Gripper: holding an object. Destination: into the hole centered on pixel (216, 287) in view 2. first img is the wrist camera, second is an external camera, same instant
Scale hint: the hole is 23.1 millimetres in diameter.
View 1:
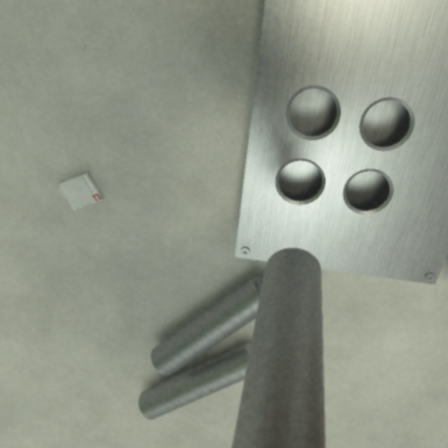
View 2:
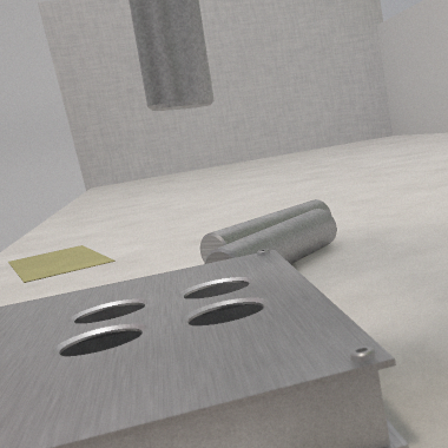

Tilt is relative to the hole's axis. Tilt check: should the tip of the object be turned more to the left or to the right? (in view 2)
right
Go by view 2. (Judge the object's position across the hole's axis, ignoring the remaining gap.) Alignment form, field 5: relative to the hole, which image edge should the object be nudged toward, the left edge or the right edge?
Left edge
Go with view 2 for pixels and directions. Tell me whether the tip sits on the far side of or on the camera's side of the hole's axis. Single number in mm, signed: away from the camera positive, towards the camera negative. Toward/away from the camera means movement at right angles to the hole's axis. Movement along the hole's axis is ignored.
+12.7
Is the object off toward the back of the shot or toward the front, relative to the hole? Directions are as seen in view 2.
Toward the back
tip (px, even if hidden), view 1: (293, 269)
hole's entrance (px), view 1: (300, 182)
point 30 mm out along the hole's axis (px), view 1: (301, 207)
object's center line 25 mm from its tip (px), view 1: (290, 310)
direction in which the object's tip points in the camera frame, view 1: [0.09, -0.48, 0.88]
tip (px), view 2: (181, 107)
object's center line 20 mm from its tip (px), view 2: (171, 47)
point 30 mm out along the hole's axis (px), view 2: (197, 203)
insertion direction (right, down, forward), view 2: [0.16, 0.96, 0.24]
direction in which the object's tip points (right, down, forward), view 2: [0.11, 0.97, 0.22]
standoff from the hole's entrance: 62.4 mm
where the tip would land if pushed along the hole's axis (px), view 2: (219, 279)
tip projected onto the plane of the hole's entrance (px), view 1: (292, 203)
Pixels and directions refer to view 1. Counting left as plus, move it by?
-4.6 mm
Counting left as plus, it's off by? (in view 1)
4.6 mm
